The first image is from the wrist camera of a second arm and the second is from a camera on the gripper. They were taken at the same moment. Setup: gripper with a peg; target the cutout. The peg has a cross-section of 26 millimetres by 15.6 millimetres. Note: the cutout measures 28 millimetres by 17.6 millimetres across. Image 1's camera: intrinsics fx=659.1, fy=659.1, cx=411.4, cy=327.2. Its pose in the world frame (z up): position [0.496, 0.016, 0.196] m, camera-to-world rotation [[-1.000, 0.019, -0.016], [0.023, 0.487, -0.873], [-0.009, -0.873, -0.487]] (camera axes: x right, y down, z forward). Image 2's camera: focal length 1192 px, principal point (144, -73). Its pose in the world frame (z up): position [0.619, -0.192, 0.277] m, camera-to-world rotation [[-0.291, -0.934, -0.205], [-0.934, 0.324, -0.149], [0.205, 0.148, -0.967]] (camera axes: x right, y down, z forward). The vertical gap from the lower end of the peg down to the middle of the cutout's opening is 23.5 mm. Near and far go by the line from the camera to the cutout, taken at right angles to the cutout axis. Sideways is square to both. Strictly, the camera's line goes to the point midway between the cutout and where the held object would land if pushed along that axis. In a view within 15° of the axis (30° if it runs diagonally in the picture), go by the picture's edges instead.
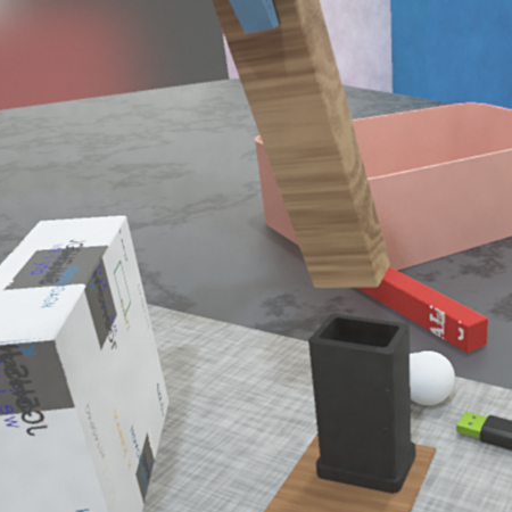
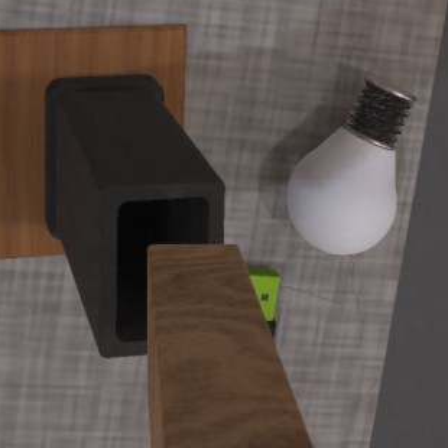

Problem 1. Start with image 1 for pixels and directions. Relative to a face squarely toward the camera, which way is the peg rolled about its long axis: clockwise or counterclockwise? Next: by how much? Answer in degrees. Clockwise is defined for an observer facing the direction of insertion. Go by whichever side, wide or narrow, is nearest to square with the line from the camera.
Clockwise, 29°
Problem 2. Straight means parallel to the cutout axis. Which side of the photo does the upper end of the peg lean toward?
The left.
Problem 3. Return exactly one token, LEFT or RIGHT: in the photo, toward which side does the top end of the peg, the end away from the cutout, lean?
LEFT
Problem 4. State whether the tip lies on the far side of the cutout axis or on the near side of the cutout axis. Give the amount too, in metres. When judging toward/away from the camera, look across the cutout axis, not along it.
Far side, 0.0007 m
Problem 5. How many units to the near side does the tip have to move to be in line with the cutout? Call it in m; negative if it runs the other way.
0.0007
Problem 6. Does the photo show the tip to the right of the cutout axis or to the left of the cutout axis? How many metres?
Left, 0.0014 m
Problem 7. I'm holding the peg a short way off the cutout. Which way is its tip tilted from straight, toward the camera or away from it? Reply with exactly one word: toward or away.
away
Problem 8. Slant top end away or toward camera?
away
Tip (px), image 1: (352, 276)
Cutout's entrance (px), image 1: (359, 331)
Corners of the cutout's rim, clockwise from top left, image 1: (335, 317), (400, 326), (386, 348), (317, 337)
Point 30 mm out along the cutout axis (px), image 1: (355, 260)
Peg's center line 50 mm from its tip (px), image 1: (313, 150)
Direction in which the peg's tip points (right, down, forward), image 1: [0.21, 0.78, 0.59]
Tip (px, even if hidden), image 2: (193, 319)
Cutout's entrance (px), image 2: (162, 269)
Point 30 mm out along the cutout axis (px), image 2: (202, 347)
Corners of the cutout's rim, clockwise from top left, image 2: (117, 201), (209, 196), (205, 335), (115, 343)
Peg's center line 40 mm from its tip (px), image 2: (211, 416)
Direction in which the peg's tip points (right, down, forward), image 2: [-0.02, 0.00, 1.00]
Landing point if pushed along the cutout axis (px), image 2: (163, 261)
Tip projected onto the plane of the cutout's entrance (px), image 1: (356, 331)
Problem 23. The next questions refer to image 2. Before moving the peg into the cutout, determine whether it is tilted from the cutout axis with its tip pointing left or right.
Right
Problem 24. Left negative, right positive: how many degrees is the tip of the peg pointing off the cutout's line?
6°
